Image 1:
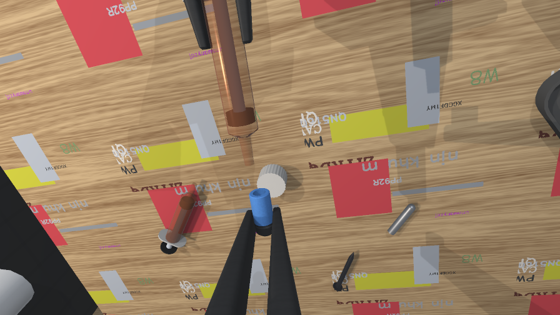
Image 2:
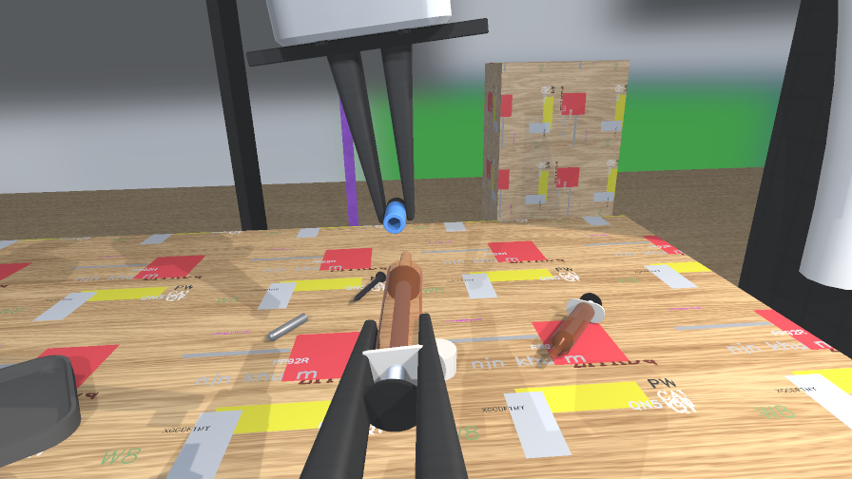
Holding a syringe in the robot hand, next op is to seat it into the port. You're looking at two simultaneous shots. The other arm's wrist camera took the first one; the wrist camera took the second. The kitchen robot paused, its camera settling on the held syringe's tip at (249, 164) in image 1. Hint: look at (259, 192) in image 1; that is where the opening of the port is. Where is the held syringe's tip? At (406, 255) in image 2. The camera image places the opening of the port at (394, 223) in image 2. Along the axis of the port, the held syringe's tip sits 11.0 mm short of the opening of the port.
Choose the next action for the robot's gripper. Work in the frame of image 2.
Move the syringe 7.2 mm left and 10.5 mm to the near side. Then guide it straight in.
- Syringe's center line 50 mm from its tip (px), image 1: (231, 66)
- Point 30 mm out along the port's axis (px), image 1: (249, 136)
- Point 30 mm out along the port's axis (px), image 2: (389, 252)
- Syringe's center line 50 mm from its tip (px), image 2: (401, 316)
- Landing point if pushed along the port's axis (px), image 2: (407, 245)
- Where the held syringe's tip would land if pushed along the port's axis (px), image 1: (252, 182)
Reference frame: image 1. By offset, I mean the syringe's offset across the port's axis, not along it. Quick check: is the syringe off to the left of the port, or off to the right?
It's off to the left.
